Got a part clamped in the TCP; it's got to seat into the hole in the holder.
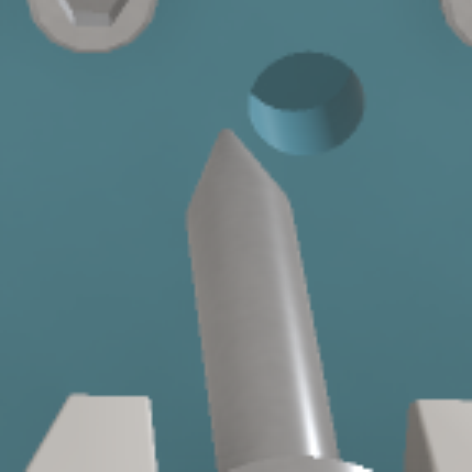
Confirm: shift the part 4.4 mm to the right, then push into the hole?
No. Swing the part's tail end 3° nearer to the camera, pivoting on its tip. Then make that move, and guide it straight in.
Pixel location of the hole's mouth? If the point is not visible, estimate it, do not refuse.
[306, 104]
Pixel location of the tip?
[226, 135]
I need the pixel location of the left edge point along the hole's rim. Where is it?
[249, 115]
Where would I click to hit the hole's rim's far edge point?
[317, 154]
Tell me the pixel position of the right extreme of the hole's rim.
[363, 92]
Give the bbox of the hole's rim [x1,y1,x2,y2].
[248, 52, 364, 155]
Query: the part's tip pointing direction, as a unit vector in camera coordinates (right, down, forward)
[0.02, -0.37, 0.93]
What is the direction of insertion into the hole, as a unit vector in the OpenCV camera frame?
[0.01, -0.32, 0.95]
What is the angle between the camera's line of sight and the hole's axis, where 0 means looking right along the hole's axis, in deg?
29°
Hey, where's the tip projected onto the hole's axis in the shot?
[312, 125]
